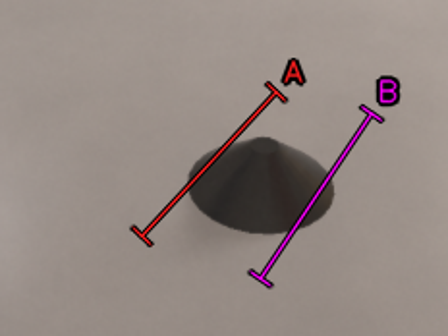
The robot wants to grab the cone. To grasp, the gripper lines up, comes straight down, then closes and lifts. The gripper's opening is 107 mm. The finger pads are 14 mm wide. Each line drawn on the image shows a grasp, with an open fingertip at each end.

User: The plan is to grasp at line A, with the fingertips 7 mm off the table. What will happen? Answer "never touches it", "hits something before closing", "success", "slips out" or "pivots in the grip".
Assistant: slips out
